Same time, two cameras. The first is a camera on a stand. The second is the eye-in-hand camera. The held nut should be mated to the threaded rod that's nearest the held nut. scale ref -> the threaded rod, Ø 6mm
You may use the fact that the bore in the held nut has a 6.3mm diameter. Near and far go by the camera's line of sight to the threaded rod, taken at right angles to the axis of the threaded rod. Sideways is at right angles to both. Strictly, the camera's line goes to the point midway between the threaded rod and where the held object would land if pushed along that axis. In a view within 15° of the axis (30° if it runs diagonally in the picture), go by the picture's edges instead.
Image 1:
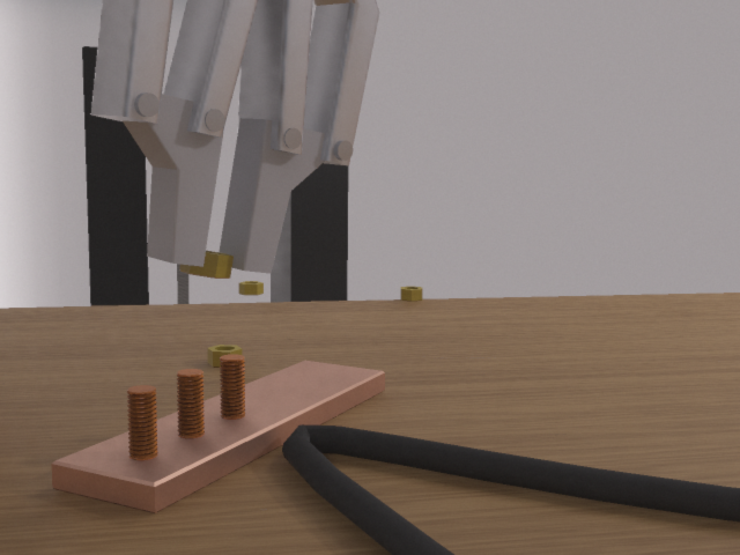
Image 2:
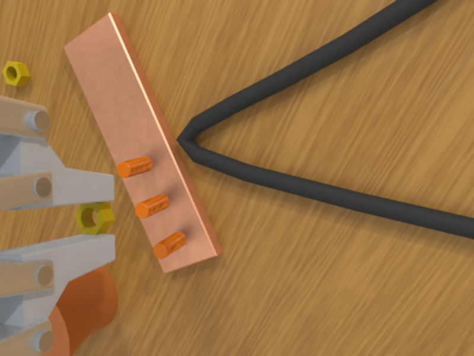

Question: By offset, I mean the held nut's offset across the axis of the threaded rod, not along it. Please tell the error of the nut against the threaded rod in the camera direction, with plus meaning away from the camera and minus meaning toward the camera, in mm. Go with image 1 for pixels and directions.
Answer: +1.8 mm
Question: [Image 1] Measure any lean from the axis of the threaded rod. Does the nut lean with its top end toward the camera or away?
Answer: away
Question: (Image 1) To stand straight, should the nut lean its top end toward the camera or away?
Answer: toward
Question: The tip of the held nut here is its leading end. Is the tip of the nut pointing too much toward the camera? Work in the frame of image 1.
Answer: Yes
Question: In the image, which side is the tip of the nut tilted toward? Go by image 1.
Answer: Left
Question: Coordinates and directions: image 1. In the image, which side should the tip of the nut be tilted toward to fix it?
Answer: Right
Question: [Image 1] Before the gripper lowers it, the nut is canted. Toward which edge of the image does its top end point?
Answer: Right
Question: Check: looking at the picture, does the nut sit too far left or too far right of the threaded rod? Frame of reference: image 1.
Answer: Too far right
